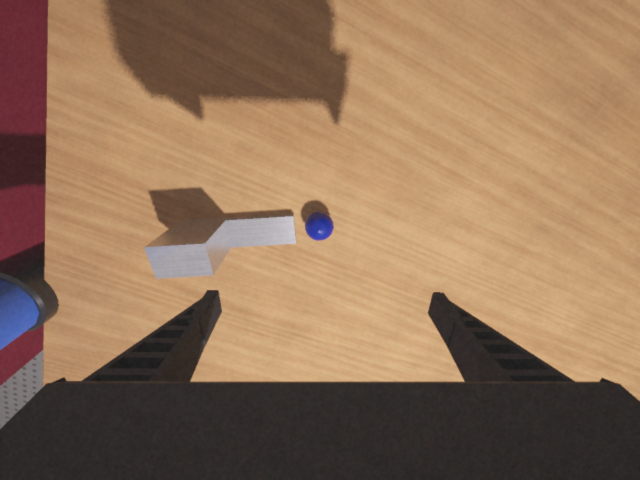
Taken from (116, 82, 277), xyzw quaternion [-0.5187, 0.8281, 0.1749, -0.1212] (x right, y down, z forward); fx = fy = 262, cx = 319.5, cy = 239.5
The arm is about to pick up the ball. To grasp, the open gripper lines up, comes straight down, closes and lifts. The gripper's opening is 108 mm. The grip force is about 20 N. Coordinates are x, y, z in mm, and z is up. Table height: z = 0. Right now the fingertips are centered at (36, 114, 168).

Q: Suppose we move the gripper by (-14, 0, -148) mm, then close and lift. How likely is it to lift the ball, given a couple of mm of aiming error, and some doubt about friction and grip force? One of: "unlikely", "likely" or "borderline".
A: borderline
